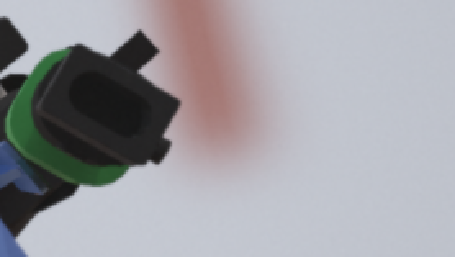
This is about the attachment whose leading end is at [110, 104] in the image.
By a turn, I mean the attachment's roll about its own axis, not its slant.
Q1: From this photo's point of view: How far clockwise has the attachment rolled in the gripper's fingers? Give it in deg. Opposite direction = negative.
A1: -18
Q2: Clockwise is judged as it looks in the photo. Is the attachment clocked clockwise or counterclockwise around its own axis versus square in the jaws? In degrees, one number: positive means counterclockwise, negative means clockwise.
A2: 18
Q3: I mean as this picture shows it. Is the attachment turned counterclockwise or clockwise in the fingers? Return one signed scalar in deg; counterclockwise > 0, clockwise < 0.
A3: 18
